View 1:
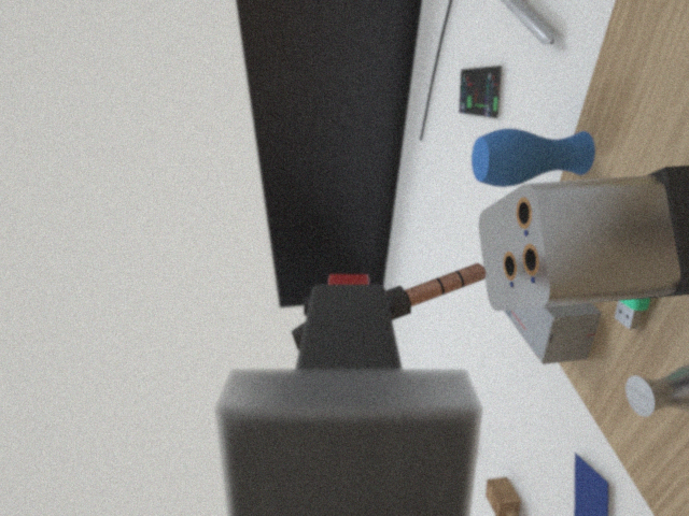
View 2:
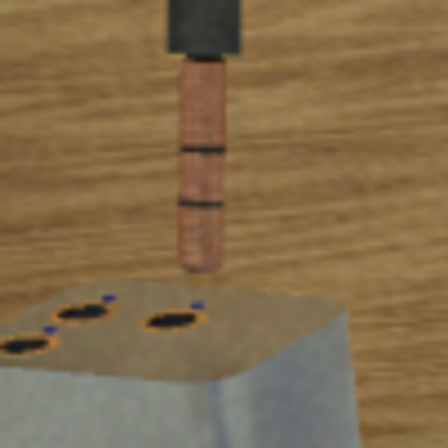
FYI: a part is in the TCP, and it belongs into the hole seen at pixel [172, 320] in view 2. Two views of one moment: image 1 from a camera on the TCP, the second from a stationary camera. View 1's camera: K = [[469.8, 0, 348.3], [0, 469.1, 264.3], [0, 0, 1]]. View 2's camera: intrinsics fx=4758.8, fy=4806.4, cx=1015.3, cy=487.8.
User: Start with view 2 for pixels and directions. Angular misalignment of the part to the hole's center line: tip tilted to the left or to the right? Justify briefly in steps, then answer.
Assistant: Tip at (200,271)
30 mm back along its center line: (204,54)
If it were straight, that would be at (175,61)
The difference has a component of 29.2 px to the right
At about 7.31 px/mm, that's 29.2 / 7.31 = 4.0 mm
Its rear end leans asin(4.0 / 30) = 8° that way, so its tip points to the left
Answer: left
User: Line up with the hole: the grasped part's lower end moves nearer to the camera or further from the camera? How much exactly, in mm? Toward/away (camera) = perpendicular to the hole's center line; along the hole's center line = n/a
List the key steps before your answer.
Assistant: View 2: tip at (200,271), hole at (172,320)
View 1: tip at (482,270), hole at (509,265)
Let g be the gap along the axis, d the offset away from view 2's camera, and s the offset to the right in view 2
s ≈ 4.6 mm
In view 2 it looks 6.3 mm out along the axis: 0.96 g + 0.29 d = 6.3
In view 1 it looks 0.7 mm across the axis (down is positive): 0.77 d + 0.64 s = 0.7
Solving: g = 7.4 mm, d = -2.9 mm
Answer: 2.9 mm further
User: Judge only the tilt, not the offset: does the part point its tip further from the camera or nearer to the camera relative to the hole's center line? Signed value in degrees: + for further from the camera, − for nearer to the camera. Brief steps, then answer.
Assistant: If it were straight, the part would be seen about 74° from end-on
It's seen about 86° from end-on
Its rear end leans 86 - 74 = 12° further from the camera, so its tip points nearer to the camera
Answer: -12
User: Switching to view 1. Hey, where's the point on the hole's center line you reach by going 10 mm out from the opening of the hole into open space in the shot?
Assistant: (481,268)
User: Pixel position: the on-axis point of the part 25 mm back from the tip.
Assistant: (418,294)
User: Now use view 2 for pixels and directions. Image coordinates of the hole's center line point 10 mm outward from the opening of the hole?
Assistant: (164,252)
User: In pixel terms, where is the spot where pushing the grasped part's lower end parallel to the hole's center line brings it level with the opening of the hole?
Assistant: (206,323)
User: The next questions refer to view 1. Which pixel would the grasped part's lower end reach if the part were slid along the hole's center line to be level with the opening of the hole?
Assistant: (503,268)
